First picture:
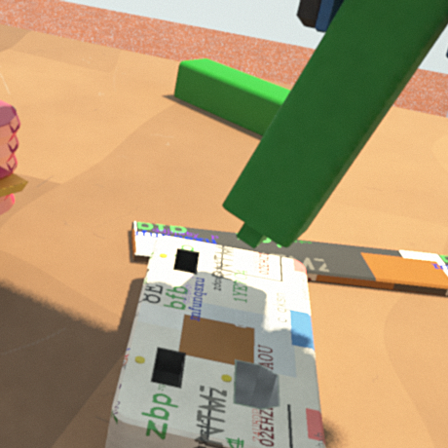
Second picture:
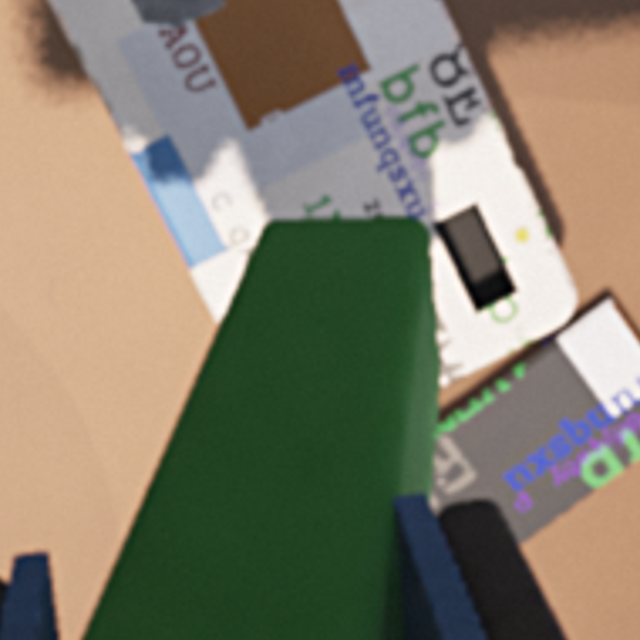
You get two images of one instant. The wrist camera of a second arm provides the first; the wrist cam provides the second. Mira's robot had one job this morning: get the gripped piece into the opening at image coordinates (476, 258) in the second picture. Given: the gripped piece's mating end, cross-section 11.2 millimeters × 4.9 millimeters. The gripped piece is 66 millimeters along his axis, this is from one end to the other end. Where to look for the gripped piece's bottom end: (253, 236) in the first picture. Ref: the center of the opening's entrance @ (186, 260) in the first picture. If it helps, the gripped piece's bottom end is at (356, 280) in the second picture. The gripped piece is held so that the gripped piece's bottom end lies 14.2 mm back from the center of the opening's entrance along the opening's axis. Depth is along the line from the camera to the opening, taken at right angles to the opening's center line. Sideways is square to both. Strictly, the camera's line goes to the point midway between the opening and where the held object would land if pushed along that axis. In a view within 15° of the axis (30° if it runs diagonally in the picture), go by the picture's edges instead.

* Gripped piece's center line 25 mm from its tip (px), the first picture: (314, 140)
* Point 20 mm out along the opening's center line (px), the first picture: (202, 185)
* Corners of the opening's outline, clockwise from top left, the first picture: (177, 248), (198, 252), (195, 274), (173, 269)
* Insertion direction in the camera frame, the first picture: [-0.08, 0.87, 0.49]
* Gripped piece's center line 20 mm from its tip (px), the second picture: (329, 391)
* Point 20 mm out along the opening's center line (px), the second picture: (529, 329)
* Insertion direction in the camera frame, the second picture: [-0.12, -0.14, 0.98]
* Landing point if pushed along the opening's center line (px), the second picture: (334, 234)
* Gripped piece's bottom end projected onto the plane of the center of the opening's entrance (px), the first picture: (239, 291)
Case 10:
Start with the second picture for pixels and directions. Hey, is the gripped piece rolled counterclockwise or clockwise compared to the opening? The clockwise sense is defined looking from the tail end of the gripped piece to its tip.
Clockwise
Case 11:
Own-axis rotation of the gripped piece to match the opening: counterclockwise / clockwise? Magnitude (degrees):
Counterclockwise, 20.5°
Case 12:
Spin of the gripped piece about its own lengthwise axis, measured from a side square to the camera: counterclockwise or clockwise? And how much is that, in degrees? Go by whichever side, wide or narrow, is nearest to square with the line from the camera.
Counterclockwise, 17.0°
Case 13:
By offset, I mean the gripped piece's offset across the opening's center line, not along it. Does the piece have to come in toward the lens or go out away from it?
out
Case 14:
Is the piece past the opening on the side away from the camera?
No
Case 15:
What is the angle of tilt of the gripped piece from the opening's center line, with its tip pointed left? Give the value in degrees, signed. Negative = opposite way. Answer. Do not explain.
-16.8
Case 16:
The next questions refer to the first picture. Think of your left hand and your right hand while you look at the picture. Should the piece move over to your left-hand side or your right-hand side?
It should move over to the left-hand side.
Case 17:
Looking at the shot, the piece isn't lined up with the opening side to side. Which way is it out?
Right
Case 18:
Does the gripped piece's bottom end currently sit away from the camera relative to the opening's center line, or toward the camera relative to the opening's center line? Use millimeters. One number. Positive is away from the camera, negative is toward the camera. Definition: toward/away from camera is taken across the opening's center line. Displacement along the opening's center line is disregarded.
-9.3
